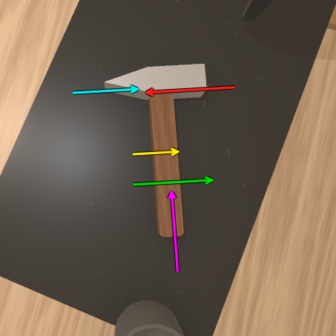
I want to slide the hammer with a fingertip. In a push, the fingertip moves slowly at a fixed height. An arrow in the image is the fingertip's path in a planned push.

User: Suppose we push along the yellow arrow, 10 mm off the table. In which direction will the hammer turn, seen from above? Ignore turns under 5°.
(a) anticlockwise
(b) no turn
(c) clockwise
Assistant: a
